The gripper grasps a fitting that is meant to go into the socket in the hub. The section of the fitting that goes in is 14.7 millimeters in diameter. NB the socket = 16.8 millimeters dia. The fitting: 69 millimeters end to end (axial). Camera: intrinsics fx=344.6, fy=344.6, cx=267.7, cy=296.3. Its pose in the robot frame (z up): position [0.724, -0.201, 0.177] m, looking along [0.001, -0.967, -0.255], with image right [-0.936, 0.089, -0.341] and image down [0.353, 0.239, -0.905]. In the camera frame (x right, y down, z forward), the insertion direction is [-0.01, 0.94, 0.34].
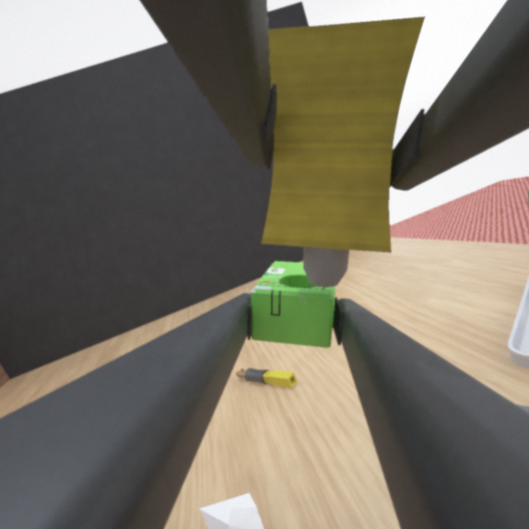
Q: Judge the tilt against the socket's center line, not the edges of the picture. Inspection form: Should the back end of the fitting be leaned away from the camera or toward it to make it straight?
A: The back end should be leaned 2° away from the camera.
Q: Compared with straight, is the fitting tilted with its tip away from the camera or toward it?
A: It's tilted with its tip away from the camera.
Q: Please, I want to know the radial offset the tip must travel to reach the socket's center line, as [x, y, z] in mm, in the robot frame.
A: [4.5, -13.2, 3.2]
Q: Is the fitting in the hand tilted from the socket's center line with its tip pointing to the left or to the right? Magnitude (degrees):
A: 0°
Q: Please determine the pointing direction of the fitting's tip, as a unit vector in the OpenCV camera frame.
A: [-0.01, 0.93, 0.38]
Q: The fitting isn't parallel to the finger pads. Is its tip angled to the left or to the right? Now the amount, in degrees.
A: right, 9°
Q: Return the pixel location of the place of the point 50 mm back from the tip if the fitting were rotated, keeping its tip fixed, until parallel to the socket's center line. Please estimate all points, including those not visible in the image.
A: [335, 117]
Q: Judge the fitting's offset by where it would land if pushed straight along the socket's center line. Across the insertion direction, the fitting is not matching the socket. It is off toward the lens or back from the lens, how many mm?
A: Toward the lens, 11.8 mm.
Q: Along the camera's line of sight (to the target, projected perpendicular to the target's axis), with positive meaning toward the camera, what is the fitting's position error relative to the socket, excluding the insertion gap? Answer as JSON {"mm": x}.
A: {"mm": 11.8}
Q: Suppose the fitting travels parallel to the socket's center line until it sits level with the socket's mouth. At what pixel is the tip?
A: [323, 291]
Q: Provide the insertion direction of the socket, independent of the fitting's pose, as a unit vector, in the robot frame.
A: [0.34, -0.11, -0.93]
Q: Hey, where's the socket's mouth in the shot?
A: [301, 280]
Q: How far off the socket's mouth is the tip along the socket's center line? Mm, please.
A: 3.5 mm
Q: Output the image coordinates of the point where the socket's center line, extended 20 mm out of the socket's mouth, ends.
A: [303, 227]
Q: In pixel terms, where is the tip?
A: [324, 282]
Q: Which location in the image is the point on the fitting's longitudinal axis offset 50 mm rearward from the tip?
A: [335, 117]
